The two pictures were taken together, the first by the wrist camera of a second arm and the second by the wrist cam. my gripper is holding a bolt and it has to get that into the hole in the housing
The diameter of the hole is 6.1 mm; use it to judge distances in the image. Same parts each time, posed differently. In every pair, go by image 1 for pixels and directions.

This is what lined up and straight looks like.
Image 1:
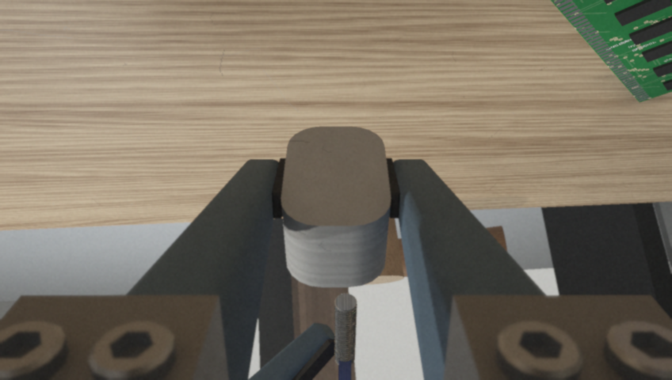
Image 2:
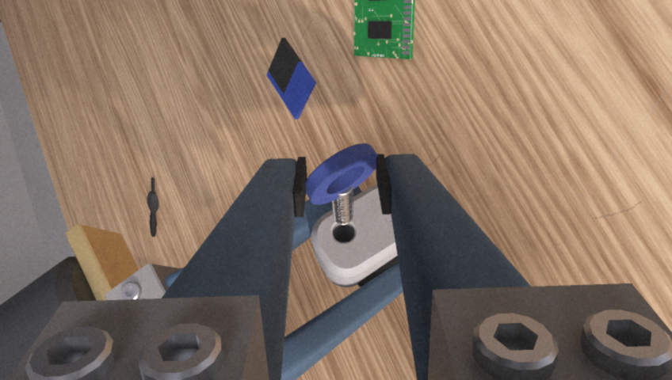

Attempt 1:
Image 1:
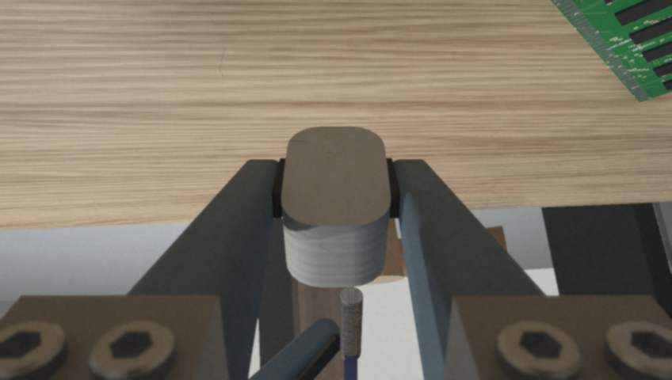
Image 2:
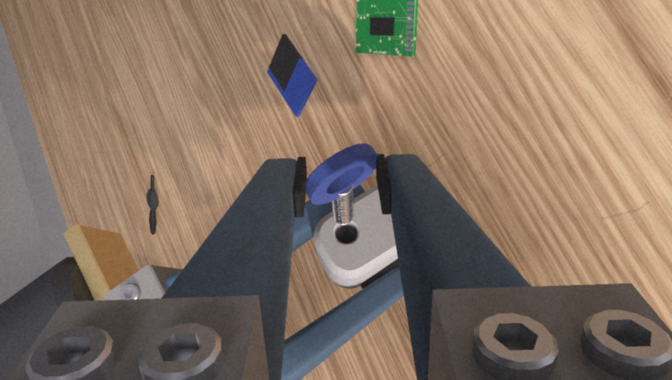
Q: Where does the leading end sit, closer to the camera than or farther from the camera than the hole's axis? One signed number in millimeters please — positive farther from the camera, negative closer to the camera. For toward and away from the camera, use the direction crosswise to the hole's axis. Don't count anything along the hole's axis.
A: 0
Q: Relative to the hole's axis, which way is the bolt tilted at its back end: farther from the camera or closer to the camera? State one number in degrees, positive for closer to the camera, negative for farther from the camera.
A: 0
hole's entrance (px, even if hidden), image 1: (346, 257)
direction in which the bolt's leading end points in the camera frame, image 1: [-0.01, -0.76, -0.65]

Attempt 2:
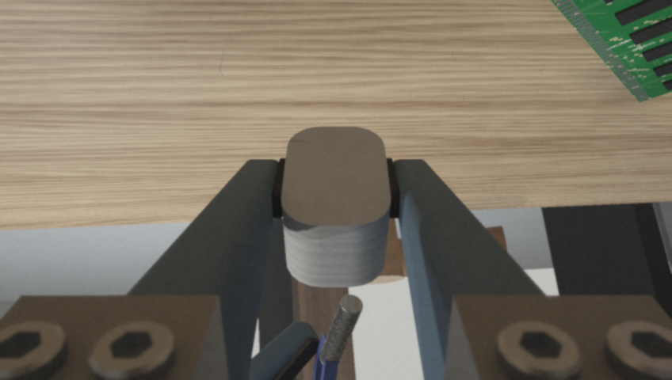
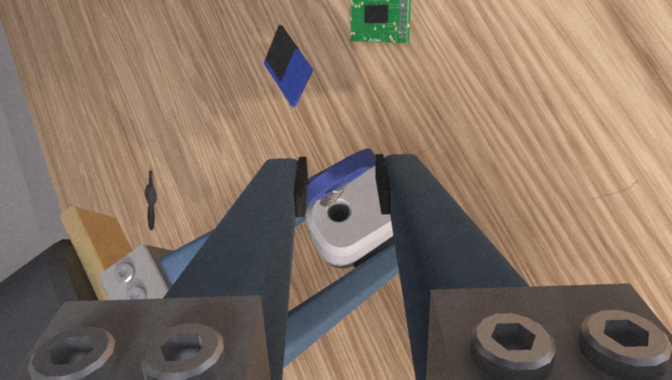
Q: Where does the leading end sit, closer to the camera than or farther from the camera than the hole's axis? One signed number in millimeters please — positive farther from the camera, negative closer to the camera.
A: -3
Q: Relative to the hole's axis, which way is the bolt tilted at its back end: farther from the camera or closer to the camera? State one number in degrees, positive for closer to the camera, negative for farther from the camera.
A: -1
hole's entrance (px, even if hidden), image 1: (346, 257)
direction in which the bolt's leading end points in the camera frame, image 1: [0.22, -0.73, -0.65]

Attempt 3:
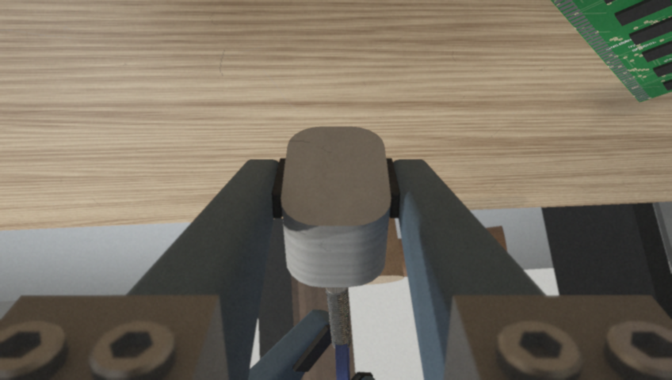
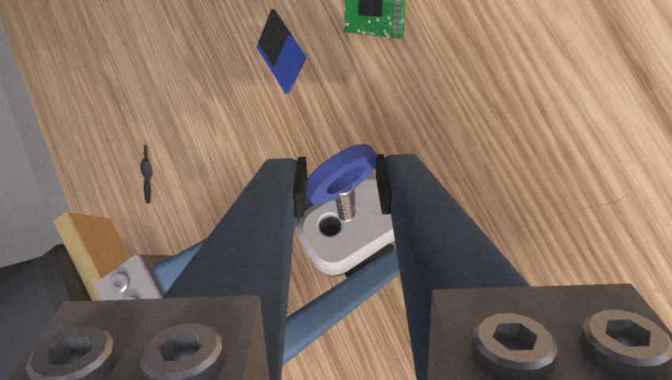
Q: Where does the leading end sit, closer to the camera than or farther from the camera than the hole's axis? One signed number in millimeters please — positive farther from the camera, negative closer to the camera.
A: 4
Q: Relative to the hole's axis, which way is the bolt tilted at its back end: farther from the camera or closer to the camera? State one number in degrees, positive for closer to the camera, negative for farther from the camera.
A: 0
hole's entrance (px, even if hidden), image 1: (346, 257)
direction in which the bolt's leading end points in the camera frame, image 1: [-0.06, -0.76, -0.64]
